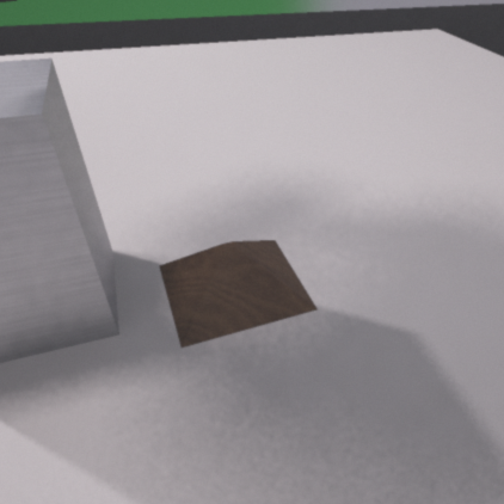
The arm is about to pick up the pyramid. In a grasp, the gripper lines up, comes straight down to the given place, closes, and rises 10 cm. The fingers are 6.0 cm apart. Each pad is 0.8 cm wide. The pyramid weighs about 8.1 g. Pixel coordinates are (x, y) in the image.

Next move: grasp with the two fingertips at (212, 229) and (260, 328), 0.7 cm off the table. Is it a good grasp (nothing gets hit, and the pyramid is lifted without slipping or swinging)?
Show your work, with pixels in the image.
Way in: clear.
The fingers overlap it by 1.1 cm from their tips.
They meet a corner or a slope.
That's too steep for friction to hold.
Answer: No.
